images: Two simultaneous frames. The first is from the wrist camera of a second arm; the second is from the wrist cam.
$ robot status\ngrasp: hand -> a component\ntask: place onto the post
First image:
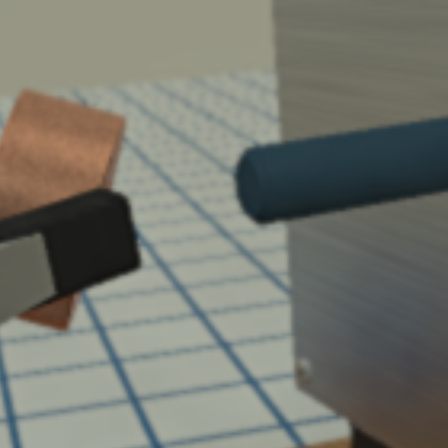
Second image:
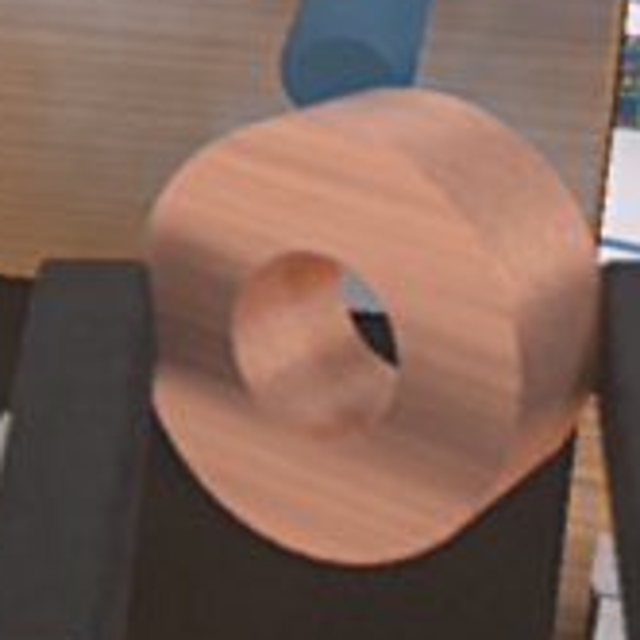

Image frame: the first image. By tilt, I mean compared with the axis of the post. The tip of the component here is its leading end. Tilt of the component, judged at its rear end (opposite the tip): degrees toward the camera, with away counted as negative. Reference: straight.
-20°

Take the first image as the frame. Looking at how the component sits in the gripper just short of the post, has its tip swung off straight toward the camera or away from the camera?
Its tip has swung 20° toward the camera.

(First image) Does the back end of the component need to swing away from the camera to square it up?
No

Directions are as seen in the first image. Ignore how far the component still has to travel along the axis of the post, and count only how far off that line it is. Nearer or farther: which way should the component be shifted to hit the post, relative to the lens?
Farther

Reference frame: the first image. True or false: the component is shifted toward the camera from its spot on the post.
True

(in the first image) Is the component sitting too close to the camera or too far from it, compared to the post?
Too close

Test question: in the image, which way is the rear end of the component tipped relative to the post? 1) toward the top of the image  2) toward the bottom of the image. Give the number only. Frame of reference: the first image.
1

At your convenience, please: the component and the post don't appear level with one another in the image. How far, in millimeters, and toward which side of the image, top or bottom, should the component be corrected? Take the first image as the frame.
Toward the top, 1 mm

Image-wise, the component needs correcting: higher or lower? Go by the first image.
Higher

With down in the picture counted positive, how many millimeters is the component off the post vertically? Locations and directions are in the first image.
1 mm
